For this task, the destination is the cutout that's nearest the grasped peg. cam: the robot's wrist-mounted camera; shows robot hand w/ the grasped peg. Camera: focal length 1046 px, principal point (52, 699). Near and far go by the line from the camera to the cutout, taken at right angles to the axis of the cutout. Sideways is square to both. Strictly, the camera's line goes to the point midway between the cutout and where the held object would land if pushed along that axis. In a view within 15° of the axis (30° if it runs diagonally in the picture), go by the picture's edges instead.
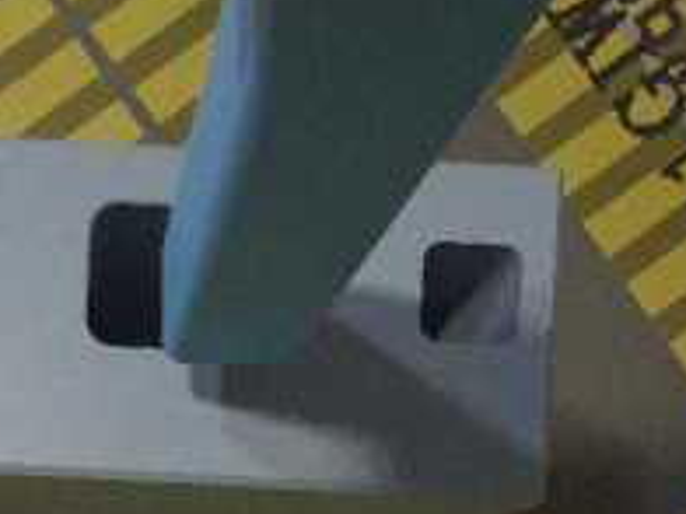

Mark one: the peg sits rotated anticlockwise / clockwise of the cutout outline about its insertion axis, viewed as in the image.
anticlockwise
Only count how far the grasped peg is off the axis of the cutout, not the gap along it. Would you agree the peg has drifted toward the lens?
Yes
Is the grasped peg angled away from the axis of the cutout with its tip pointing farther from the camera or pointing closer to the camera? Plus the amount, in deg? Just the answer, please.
0°
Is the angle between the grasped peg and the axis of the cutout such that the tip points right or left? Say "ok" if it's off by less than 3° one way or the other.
ok
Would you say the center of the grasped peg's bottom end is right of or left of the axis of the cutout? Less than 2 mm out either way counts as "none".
Right
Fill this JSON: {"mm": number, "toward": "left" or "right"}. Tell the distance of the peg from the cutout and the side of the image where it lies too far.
{"mm": 11.8, "toward": "right"}
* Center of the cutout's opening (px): (160, 276)
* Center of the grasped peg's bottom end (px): (232, 294)
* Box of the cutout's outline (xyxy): [85, 200, 235, 351]
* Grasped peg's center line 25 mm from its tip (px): (265, 220)
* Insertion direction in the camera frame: [-0.01, -0.01, 1.00]
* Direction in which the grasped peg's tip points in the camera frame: [0.00, -0.01, 1.00]
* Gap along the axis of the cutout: 16.2 mm
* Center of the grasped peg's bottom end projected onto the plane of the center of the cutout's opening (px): (215, 330)
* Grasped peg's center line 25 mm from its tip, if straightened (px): (267, 222)
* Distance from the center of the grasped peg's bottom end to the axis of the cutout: 12.9 mm
